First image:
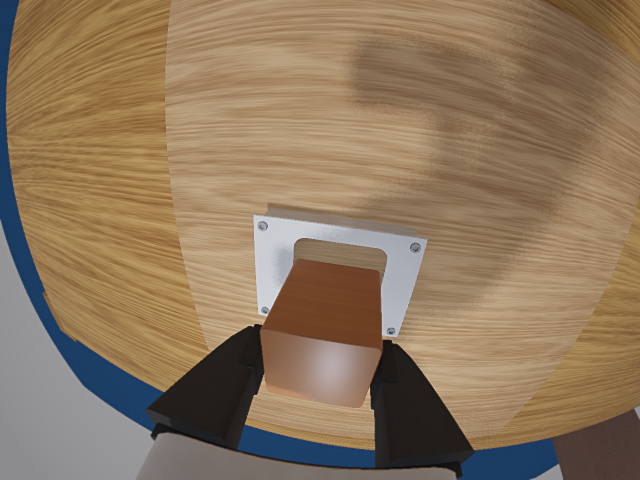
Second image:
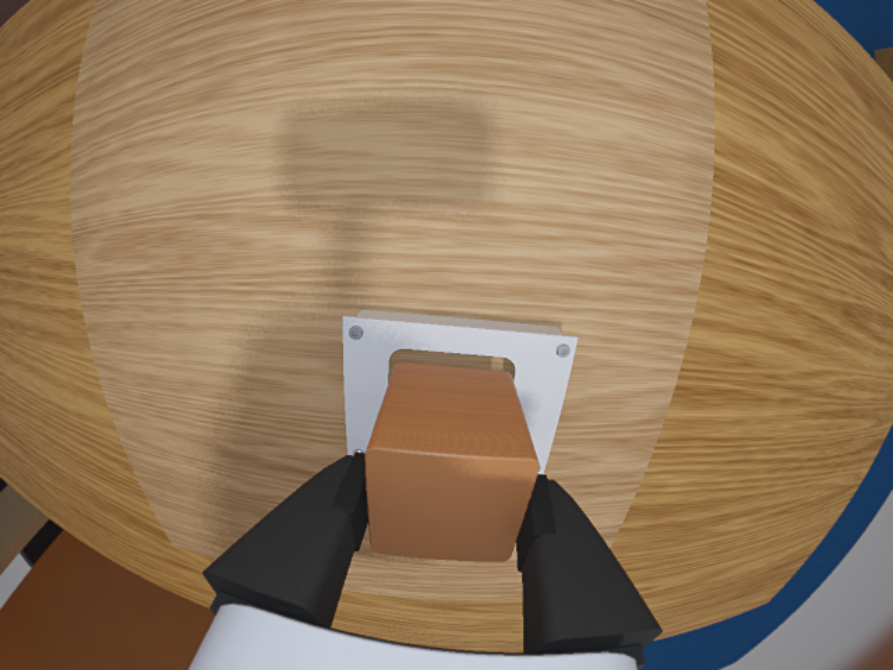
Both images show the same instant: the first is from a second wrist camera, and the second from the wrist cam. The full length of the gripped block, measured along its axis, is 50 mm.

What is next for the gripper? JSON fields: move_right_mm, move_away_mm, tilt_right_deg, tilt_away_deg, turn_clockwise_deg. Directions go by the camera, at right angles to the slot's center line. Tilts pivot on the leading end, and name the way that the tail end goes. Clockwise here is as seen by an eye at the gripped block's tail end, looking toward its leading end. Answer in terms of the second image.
{"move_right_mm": -0.2, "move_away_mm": 2.7, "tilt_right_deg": 0, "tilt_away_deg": 0, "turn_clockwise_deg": 0}
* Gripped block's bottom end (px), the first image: (333, 298)
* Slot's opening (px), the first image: (336, 283)
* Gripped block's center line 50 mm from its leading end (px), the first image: (316, 375)
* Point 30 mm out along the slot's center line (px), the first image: (328, 319)
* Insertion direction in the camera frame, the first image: [0.17, -0.42, 0.89]
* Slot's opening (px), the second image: (448, 408)
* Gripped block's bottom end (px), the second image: (448, 417)
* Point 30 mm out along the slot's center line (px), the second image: (447, 454)
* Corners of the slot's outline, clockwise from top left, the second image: (389, 347), (518, 358), (498, 459), (387, 451)
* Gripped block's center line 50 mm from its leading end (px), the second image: (446, 515)
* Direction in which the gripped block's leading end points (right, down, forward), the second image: [0.02, -0.34, 0.94]
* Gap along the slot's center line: 11 mm
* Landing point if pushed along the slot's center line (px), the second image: (448, 403)
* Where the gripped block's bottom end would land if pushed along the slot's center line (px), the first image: (335, 287)
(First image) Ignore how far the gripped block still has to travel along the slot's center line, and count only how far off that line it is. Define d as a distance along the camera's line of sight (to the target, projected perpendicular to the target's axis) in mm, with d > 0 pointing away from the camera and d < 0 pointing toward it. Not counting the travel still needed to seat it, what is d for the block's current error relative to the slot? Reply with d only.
3
